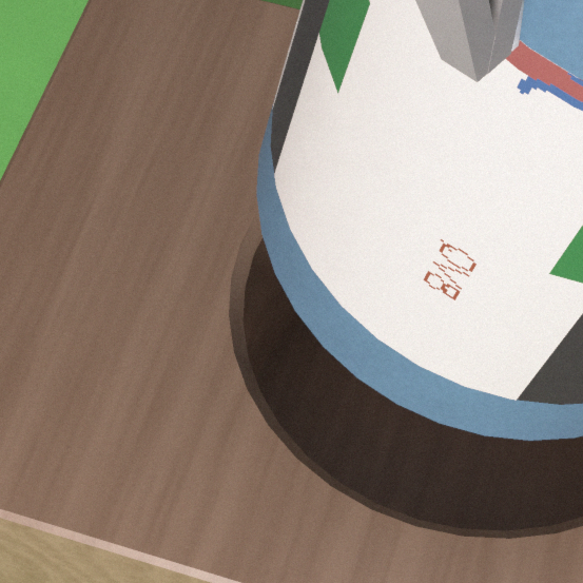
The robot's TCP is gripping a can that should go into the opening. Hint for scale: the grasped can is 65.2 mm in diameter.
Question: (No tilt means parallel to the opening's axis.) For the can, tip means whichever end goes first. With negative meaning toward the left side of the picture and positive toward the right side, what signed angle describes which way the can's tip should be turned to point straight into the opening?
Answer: +9°
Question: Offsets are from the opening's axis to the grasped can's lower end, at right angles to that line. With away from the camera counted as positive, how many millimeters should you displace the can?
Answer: -2.2 mm
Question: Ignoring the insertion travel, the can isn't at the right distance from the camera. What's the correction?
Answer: Bring it closer to the camera.
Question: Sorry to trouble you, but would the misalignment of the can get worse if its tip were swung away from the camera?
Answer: Yes
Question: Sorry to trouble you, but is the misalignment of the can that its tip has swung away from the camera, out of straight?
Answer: Yes
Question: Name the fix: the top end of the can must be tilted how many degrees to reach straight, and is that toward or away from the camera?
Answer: 5 degrees away from the camera
